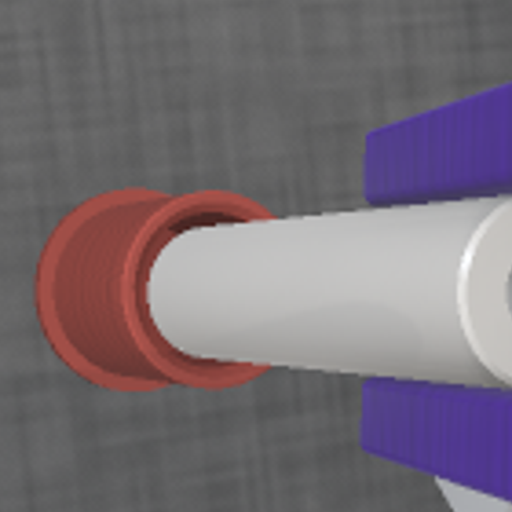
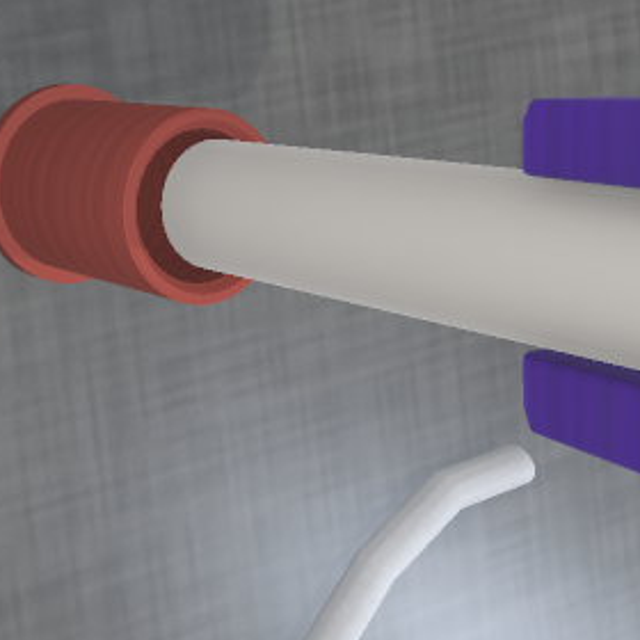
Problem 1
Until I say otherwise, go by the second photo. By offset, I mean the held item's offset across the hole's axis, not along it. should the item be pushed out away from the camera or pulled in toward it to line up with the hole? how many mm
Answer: pulled in toward the camera, 0.9 mm
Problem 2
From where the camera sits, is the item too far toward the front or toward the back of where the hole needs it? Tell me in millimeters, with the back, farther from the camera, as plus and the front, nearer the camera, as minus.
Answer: +0.9 mm
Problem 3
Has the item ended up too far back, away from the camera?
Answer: Yes
